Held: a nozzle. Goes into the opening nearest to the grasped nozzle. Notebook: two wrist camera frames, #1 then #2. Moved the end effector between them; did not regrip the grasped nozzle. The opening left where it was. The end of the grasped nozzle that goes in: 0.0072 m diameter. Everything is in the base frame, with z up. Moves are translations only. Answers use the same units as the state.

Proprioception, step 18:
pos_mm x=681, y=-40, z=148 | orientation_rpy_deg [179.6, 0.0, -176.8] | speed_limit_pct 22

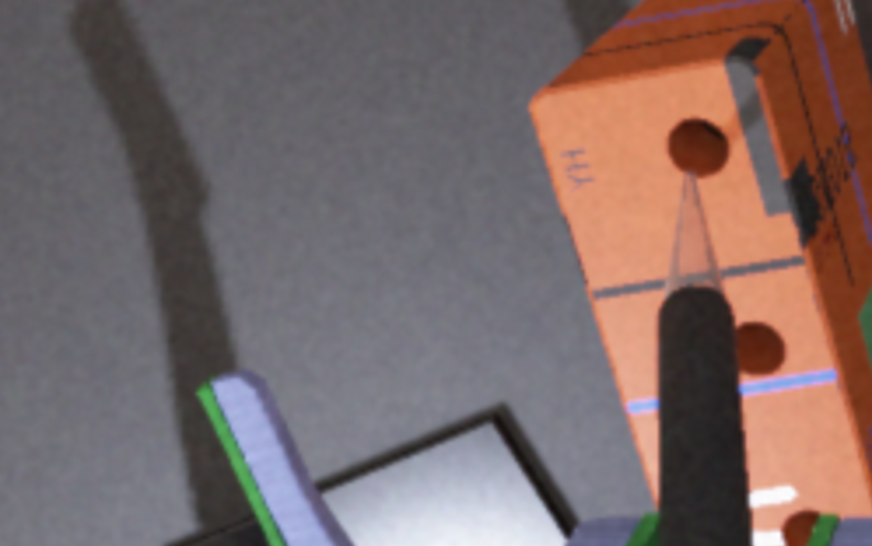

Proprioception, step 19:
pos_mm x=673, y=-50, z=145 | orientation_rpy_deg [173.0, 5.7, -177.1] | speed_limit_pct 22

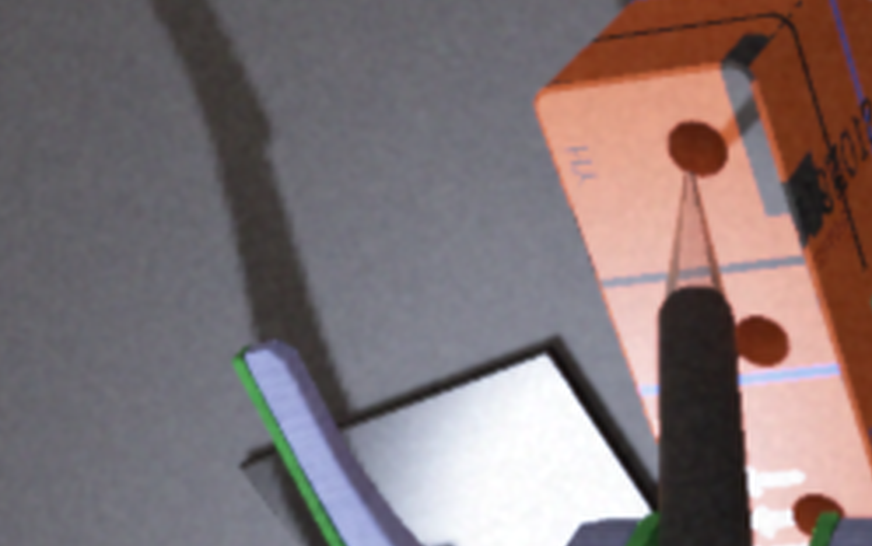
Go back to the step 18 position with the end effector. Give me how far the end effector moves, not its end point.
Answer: x=8, y=10, z=3
